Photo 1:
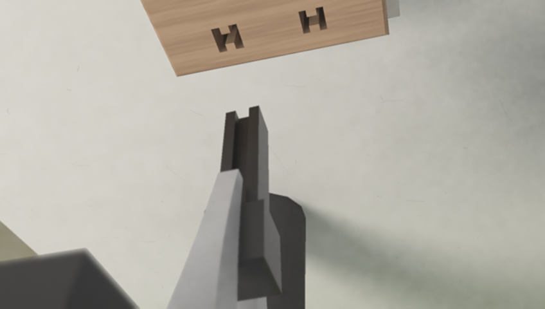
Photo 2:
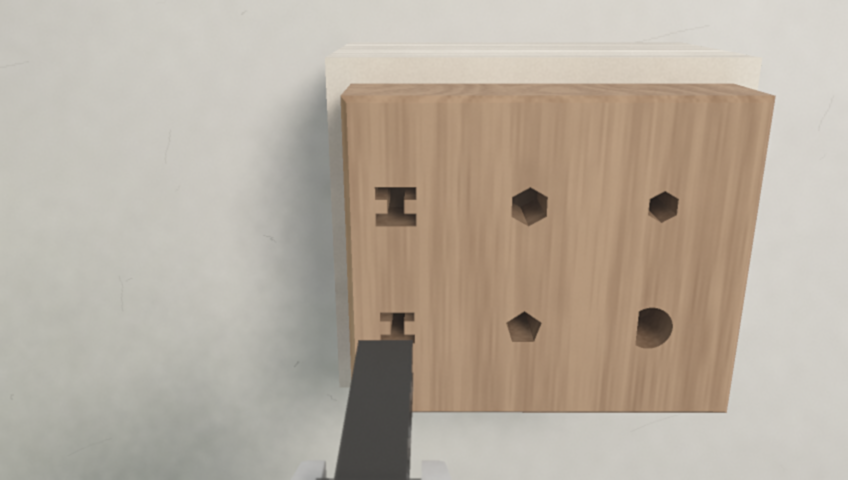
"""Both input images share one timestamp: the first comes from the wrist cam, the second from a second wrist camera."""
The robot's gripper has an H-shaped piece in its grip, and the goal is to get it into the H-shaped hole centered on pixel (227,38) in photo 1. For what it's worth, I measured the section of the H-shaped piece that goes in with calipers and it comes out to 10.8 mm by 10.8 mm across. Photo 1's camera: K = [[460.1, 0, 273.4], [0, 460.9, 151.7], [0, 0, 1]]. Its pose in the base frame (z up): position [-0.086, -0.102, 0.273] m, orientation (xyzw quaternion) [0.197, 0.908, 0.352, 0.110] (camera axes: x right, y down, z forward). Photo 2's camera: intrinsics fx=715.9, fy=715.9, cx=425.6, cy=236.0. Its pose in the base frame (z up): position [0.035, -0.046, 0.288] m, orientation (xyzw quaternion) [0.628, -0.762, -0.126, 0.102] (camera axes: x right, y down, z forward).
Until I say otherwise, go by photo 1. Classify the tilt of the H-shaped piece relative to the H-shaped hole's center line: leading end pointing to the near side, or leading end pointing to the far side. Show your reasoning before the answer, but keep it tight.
Leading end at (247, 121)
50 mm back along its center line: (242, 251)
If it were straight, that would be at (226, 253)
The difference has a component of 4.2 px to the near side
At about 2.42 px/mm, that's 4.2 / 2.42 = 1.7 mm
Its rear end leans asin(1.7 / 50) = 2° that way, so its leading end points to the far side
=> Far side
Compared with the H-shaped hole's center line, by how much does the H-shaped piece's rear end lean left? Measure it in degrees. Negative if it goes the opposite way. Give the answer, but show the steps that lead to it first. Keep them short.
Leading end at (247, 121)
50 mm back along its center line: (242, 251)
If it were straight, that would be at (226, 253)
The difference has a component of 15.1 px right
At about 4.17 px/mm, that's 15.1 / 4.17 = 3.6 mm
Its rear end leans asin(3.6 / 50) = 4° that way, so its leading end points left
=> -4
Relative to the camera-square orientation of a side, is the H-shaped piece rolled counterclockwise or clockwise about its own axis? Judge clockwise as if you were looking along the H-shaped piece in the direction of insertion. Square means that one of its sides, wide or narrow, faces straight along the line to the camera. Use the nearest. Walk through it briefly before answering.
Across its leading end, its midline runs from (231, 125) to (263, 117)
Square to the camera, that would run from (230, 120) to (264, 122)
So it's rolled about 19° counterclockwise
=> Counterclockwise
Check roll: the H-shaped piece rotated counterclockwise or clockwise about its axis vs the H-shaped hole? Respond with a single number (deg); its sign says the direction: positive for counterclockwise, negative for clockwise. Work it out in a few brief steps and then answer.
Across its leading end, its midline runs from (231, 125) to (263, 117)
Matched to the H-shaped hole, that would run from (231, 125) to (263, 117)
So it's rolled about 0°
=> 0
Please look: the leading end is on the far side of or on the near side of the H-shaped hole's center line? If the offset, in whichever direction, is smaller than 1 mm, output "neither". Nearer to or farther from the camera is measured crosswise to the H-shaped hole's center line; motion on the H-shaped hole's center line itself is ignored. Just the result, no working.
Near side
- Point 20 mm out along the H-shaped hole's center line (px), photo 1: (220, 64)
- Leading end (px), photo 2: (386, 362)
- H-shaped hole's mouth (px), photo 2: (395, 206)
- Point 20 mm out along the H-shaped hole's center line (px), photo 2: (392, 229)
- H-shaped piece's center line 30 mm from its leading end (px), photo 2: (375, 465)
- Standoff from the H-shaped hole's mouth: 59.3 mm
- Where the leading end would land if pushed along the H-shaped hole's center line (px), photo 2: (398, 259)
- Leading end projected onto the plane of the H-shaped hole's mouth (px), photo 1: (262, 30)
